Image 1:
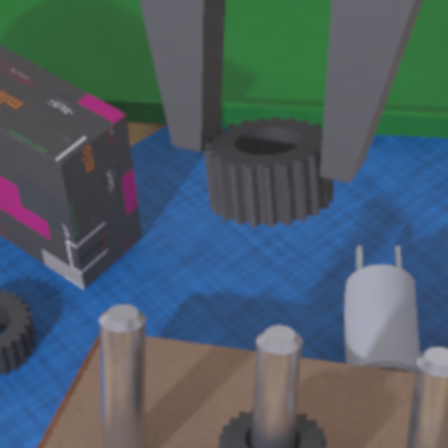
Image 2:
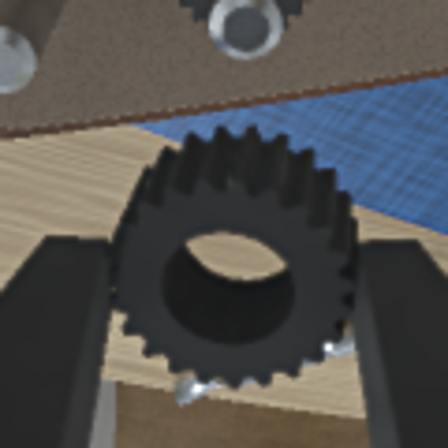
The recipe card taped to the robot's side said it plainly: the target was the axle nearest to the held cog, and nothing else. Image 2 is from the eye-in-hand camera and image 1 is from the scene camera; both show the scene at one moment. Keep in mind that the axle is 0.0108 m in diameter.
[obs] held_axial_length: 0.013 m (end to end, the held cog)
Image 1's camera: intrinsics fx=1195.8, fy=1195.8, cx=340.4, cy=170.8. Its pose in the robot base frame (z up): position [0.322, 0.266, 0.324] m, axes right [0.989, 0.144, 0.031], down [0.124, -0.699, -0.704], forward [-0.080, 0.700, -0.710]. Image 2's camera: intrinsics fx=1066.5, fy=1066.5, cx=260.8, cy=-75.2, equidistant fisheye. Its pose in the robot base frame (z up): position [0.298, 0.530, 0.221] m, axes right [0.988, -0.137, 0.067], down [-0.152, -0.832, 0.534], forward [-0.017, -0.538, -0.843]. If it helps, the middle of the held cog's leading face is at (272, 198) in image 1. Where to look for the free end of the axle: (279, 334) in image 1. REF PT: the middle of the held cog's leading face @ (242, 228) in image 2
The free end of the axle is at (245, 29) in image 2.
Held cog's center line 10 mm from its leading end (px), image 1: (268, 155)
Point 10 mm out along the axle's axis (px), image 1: (282, 298)
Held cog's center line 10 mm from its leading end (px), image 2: (231, 274)
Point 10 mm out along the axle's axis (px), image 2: (246, 53)
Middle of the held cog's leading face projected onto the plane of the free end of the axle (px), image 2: (241, 90)
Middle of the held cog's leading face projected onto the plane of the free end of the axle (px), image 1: (263, 356)

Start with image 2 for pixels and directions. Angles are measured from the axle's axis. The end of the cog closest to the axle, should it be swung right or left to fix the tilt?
It should be swung left.

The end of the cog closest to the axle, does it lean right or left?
It leans right.

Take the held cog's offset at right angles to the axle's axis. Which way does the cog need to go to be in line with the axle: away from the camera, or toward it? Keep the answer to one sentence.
It needs to go toward the camera.
